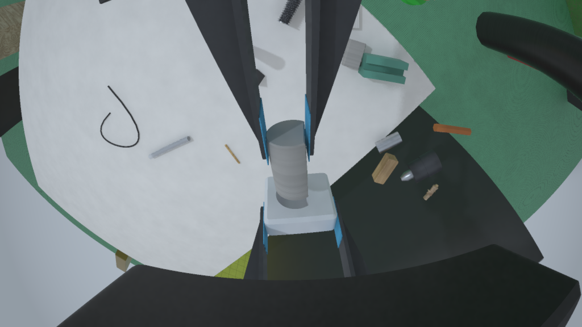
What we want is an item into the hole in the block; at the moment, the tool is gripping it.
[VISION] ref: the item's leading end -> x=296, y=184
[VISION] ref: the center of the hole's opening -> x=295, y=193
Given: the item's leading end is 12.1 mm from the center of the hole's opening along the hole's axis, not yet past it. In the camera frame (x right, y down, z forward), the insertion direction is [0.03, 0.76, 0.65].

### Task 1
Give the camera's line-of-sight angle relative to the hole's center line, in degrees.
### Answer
41°
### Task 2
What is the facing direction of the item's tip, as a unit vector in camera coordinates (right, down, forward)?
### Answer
[0.08, 0.76, 0.65]
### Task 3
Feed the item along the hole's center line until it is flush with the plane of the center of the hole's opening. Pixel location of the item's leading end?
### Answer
x=296, y=197
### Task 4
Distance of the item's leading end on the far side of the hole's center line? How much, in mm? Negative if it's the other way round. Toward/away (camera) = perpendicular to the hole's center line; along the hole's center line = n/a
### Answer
-4
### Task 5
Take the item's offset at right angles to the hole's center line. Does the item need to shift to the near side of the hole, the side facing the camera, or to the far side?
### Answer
far
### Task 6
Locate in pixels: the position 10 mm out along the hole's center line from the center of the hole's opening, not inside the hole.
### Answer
x=295, y=183
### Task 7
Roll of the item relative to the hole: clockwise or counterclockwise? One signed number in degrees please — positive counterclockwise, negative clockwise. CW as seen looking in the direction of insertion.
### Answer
-5
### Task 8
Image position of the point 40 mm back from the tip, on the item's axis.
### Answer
x=290, y=131
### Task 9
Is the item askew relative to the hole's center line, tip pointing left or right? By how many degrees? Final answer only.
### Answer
Right, 3°
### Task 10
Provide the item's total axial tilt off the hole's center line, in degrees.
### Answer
3°
